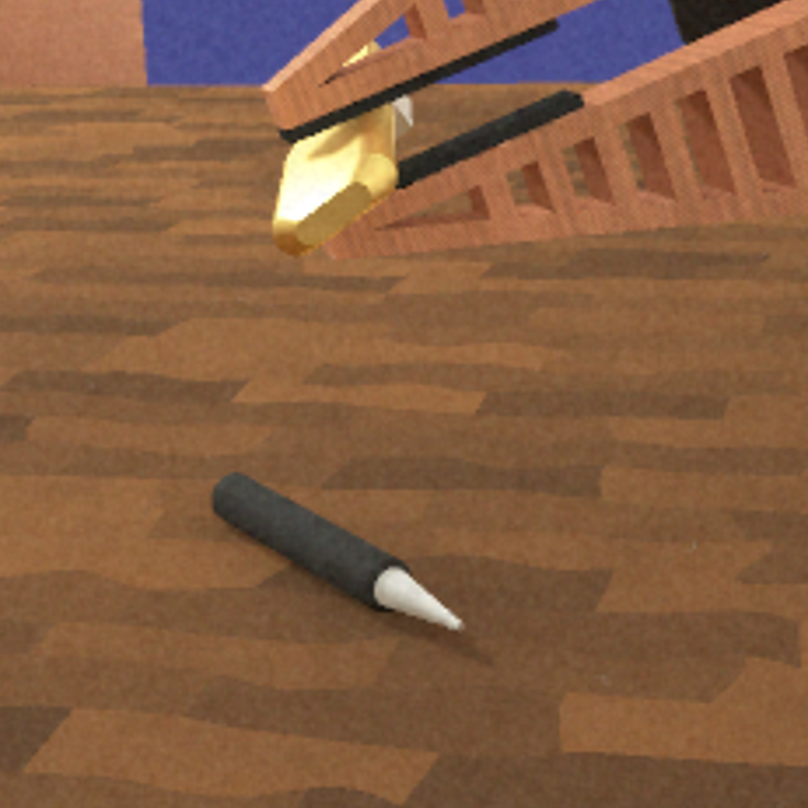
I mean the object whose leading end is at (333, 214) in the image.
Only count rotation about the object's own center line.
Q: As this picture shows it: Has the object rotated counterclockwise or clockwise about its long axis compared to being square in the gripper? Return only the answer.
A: Counterclockwise

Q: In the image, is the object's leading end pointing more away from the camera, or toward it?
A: Toward
